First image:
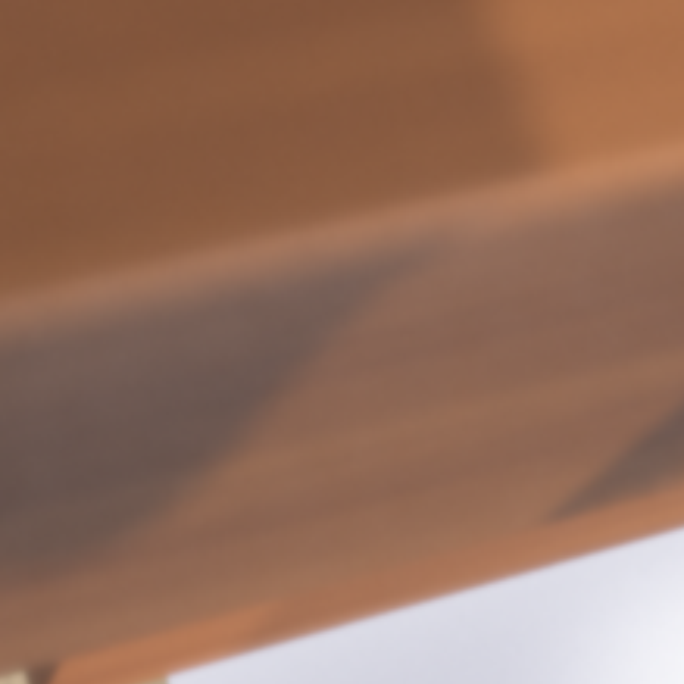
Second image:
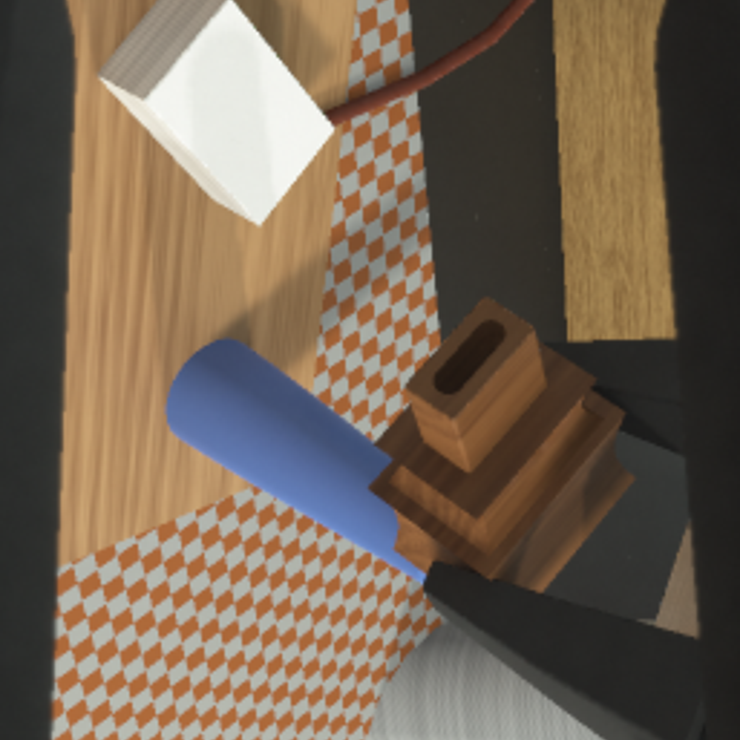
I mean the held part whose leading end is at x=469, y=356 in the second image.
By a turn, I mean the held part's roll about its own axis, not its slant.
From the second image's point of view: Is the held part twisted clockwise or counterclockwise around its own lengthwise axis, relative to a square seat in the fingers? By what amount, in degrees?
Clockwise, 16 degrees
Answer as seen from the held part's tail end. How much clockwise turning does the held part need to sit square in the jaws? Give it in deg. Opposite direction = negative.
16
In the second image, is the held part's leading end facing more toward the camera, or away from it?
Toward
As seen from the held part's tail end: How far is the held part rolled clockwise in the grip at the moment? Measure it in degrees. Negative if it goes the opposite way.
-16
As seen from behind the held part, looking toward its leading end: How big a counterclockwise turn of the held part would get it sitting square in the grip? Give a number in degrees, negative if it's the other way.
-16
